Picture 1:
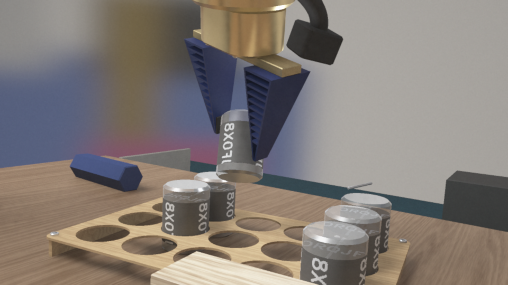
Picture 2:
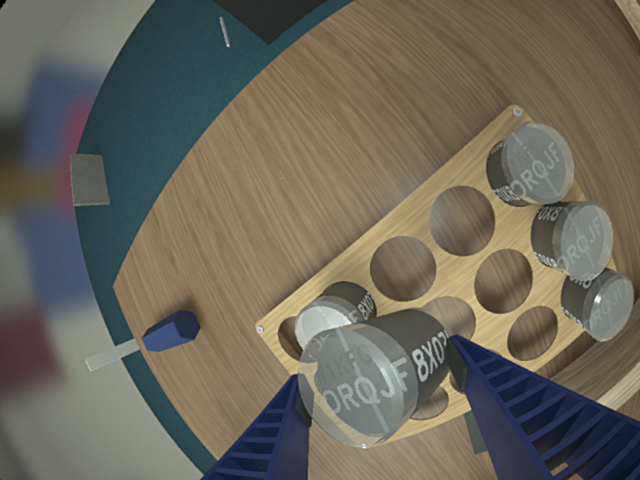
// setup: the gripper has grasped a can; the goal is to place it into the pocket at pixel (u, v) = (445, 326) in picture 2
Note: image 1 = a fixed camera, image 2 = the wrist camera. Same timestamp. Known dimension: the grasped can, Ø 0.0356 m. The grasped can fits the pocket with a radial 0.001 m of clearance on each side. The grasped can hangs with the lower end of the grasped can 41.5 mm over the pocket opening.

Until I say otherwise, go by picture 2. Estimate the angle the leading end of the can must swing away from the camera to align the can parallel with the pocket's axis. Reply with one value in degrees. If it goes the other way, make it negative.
-16
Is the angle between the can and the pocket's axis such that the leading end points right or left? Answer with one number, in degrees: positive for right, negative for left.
20
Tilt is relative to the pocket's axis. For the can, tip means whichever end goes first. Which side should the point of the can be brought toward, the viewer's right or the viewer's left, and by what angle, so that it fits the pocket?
The viewer's left, 20°
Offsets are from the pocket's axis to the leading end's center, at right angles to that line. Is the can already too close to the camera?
Yes
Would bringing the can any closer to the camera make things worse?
Yes
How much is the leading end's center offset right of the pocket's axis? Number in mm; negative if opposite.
-14.4
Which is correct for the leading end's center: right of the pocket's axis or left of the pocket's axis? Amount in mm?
Left, 14.4 mm
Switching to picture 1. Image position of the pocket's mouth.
(233, 238)
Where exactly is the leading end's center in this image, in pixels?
(239, 178)
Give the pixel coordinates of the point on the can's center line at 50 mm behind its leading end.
(243, 117)
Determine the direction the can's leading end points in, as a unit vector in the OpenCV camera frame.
[-0.06, 0.95, -0.31]
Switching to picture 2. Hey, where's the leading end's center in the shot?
(416, 348)
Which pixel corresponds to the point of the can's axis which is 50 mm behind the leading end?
(339, 393)
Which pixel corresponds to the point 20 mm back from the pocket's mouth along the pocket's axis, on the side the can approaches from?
(447, 343)
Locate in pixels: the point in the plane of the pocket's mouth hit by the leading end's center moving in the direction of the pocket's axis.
(419, 311)
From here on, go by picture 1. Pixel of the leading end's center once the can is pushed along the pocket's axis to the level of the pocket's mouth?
(236, 230)
